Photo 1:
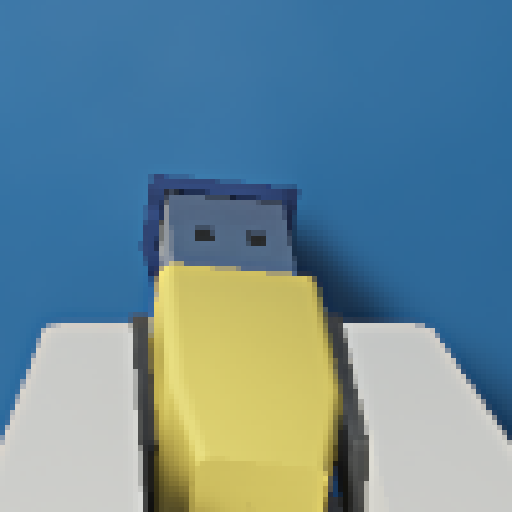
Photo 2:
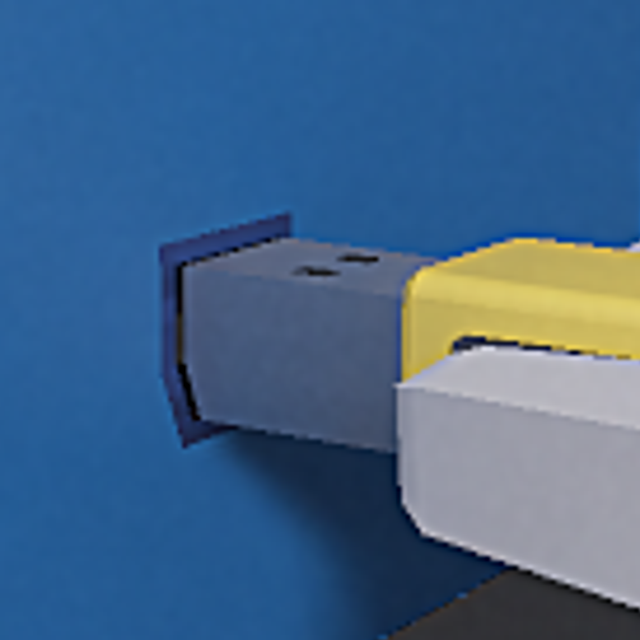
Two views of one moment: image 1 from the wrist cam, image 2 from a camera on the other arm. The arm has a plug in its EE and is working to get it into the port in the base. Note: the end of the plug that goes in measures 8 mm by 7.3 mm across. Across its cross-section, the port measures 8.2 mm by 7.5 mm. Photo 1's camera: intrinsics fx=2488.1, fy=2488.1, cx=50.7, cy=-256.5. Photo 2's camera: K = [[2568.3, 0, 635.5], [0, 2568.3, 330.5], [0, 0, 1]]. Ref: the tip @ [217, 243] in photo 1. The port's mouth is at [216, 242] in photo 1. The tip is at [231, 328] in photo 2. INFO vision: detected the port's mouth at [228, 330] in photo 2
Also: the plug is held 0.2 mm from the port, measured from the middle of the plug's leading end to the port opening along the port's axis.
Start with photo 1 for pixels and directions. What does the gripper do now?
It's lined up and straight, so push it straight in.
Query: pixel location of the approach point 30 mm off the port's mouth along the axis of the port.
[249, 498]
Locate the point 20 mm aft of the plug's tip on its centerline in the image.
[239, 403]
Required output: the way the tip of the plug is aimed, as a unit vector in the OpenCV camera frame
[0.00, -0.30, 0.95]
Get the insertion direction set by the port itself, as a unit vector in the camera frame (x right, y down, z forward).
[0.00, -0.30, 0.95]
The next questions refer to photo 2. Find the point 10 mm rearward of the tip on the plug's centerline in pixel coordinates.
[419, 357]
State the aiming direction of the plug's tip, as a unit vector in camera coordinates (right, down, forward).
[-0.90, -0.13, 0.42]
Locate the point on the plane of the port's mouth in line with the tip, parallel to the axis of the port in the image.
[228, 328]
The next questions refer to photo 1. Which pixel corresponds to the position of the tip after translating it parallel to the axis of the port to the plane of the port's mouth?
[217, 242]
